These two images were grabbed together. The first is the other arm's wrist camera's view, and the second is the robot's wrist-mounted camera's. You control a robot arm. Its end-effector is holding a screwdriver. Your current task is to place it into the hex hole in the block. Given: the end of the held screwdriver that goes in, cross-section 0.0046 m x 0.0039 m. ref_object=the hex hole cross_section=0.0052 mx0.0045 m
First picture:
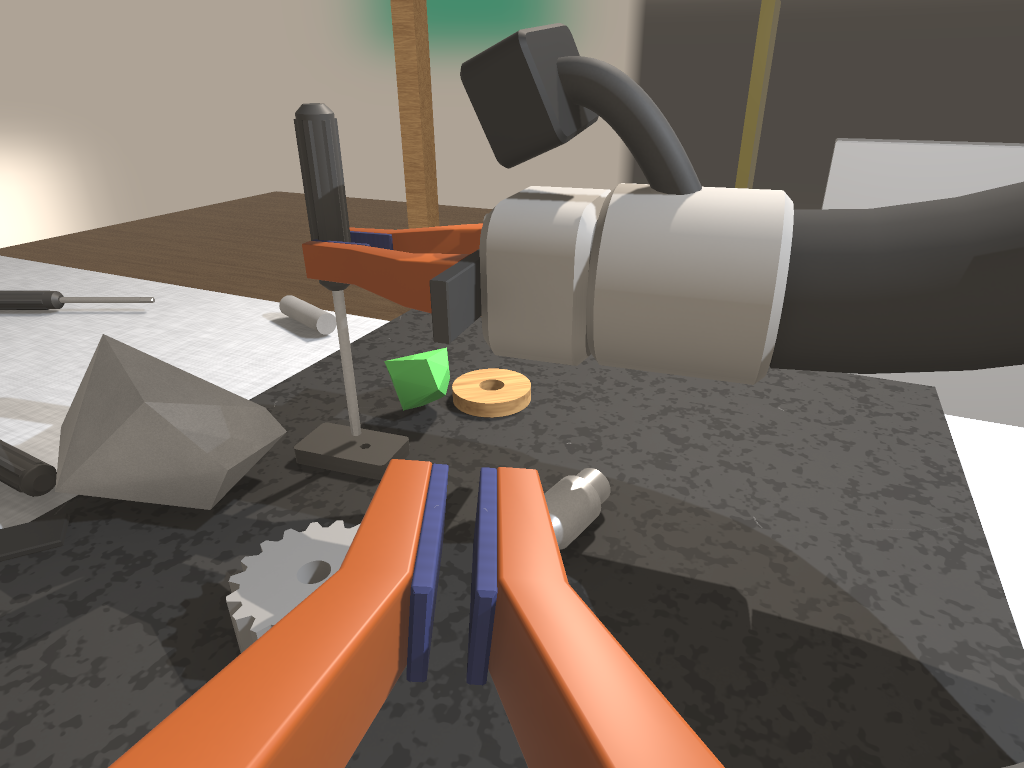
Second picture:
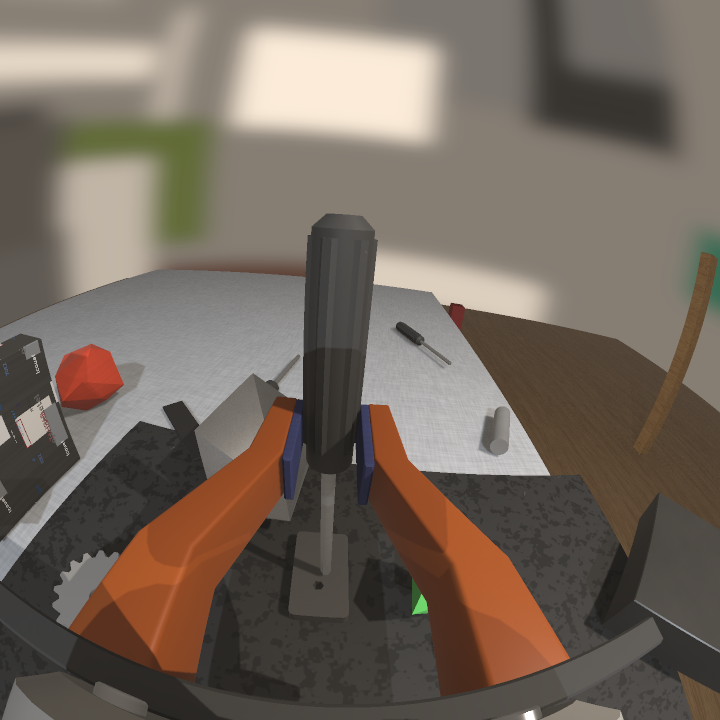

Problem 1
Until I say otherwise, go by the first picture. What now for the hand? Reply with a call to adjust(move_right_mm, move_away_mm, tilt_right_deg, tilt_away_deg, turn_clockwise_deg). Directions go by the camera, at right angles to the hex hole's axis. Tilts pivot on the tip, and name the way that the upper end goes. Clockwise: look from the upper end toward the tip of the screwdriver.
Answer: adjust(3.2, -6.0, 0, 2, 0)

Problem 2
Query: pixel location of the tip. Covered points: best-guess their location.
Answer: (356, 434)

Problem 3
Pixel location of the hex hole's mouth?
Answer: (365, 446)

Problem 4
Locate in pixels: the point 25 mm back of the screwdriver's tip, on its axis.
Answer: (350, 386)

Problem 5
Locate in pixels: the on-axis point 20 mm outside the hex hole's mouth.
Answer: (360, 408)

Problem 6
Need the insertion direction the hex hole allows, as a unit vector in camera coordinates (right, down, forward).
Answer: [0.00, 0.90, 0.44]

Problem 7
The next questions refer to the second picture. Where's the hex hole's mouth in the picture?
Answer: (318, 585)

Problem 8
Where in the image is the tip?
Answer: (325, 571)

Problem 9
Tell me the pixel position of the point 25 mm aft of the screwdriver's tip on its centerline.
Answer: (326, 544)

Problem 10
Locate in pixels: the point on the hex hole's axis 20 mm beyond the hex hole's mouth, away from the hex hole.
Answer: (318, 565)

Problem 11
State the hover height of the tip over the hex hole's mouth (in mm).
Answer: 3.6

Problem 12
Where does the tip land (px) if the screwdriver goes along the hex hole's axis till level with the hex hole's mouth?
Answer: (325, 574)

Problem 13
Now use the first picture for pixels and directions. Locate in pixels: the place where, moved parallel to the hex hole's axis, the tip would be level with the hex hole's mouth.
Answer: (357, 440)

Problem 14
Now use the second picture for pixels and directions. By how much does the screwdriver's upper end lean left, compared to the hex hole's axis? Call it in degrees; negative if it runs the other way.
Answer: 1

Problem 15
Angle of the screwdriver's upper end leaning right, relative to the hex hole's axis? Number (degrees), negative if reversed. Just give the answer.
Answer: -1
